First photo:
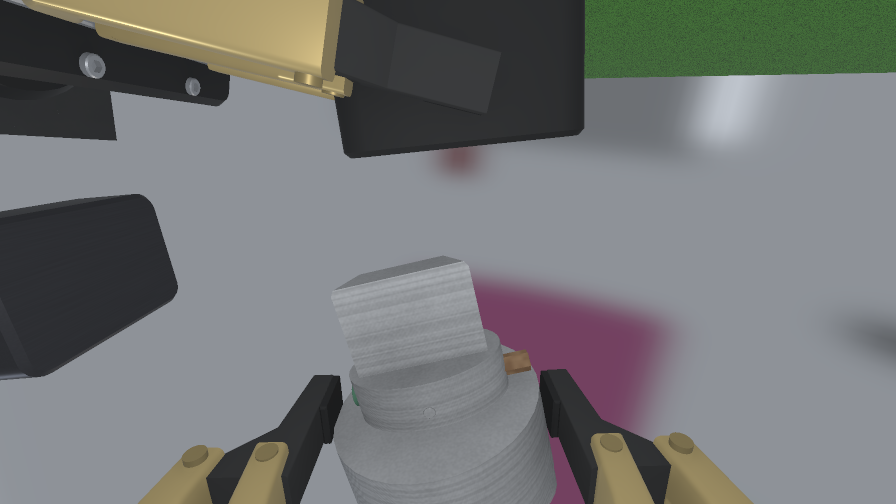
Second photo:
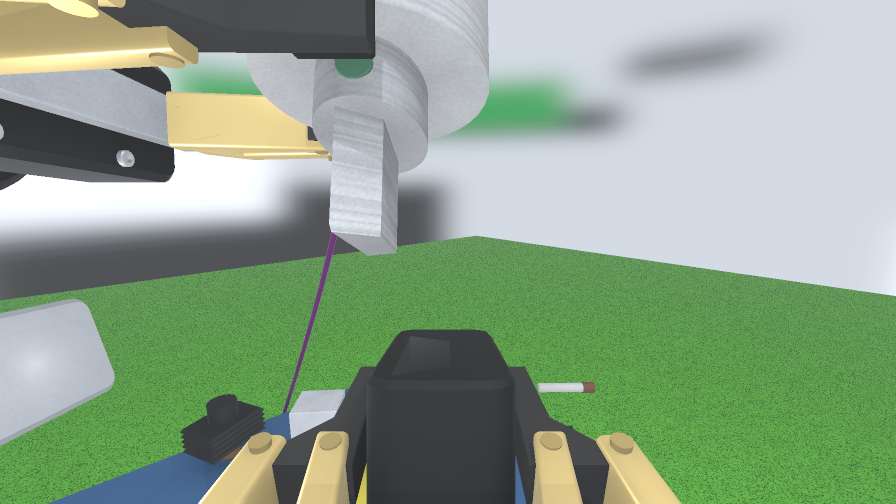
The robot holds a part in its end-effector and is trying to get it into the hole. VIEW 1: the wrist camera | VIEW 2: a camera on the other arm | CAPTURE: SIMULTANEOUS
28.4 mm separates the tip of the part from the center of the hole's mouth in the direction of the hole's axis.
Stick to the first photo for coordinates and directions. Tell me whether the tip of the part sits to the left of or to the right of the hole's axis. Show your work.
Tip at (399, 270), hole at (446, 147)
Gap along the axis ≈ 28.4 mm
Pushed straight in, it lands at (382, 155)
Its miss has a component of 64.0 px left
Scale that way ≈ 4.04 px/mm
Offset = 64.0 / 4.04 = 15.8 mm
So: Left
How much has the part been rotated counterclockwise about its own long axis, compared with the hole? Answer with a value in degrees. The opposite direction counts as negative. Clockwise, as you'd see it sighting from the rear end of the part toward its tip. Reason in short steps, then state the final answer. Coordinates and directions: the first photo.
Across its tip, its midline runs from (338, 284) to (461, 256)
Matched to the hole, that would run from (338, 284) to (461, 256)
So it's rolled about 0°
So: 0
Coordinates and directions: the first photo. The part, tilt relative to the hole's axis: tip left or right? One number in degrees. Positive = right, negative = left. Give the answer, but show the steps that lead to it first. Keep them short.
Tip at (399, 270)
50 mm back along its center line: (444, 427)
If it were straight, that would be at (422, 430)
The difference has a component of 22.2 px right
At about 3.43 px/mm, that's 22.2 / 3.43 = 6.5 mm
Its rear end leans asin(6.5 / 50) = 7° that way, so its tip points left
So: -7
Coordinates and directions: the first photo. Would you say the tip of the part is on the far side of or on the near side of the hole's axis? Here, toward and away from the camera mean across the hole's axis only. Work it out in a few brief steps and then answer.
The first photo: tip at (399, 270), hole at (446, 147)
The second photo: tip at (370, 245), hole at (426, 352)
Let g be the gap along the axis, d the offset away from the first photo's camera, and s the offset to the right in the first photo
s ≈ -15.8 mm
In the first photo it looks 28.7 mm out along the axis: 1.0 g - 0.02 d = 28.7
In the second photo it looks -12.9 mm across the axis (right is positive): 0.99 d + 0.12 s = -12.9
Solving: g = 28.5 mm, d = -11.1 mm
So: Near side
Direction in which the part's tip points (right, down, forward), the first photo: [-0.23, -0.93, -0.28]
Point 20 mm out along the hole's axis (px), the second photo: (426, 278)
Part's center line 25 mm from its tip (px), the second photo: (373, 144)
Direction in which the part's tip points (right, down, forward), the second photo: [0.00, 0.99, -0.15]
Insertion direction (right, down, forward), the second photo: [0.00, 1.00, -0.02]
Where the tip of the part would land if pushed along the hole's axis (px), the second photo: (370, 368)
